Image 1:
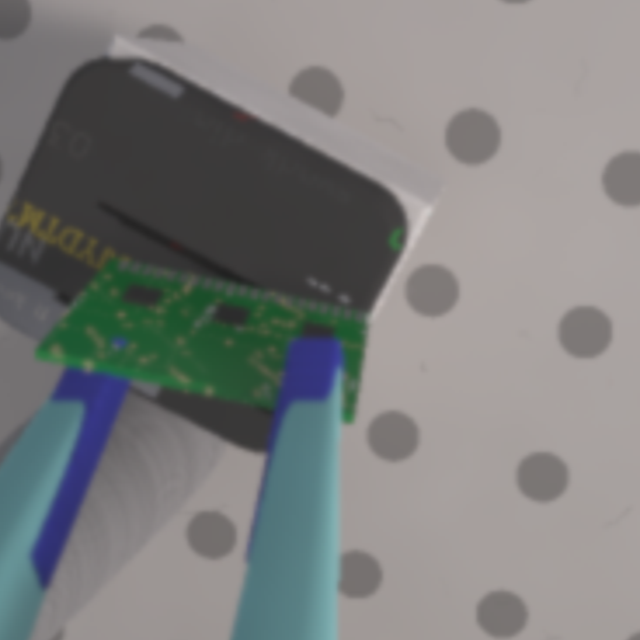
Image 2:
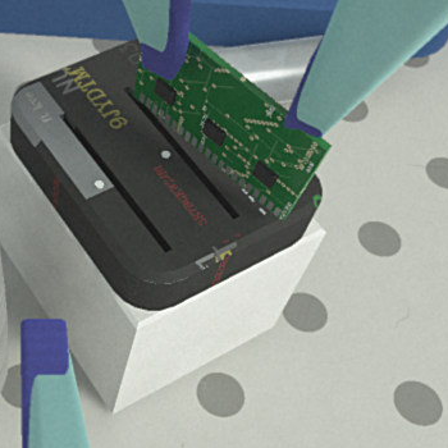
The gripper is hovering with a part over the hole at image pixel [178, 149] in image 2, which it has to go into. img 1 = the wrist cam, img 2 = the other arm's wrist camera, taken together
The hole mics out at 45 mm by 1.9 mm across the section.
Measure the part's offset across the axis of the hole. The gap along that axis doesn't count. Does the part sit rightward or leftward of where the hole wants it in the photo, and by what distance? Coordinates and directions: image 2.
Rightward, 6.6 mm
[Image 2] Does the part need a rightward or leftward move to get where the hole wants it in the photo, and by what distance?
Leftward, 6.6 mm
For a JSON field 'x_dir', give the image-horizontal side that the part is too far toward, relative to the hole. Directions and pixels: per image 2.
right
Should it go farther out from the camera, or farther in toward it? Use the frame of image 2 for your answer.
Farther out from the camera, 4.6 mm.
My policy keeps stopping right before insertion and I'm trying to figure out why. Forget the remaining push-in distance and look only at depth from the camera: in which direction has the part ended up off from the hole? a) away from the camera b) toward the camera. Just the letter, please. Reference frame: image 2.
b
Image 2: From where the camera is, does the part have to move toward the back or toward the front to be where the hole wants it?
back
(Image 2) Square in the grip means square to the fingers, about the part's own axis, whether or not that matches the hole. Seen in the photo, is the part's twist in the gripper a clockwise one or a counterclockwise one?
It's a clockwise twist.
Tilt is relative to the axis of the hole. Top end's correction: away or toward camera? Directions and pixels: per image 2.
away
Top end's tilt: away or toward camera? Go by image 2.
toward
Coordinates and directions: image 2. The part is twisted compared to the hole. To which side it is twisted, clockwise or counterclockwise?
Counterclockwise
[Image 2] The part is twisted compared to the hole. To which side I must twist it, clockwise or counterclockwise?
Clockwise
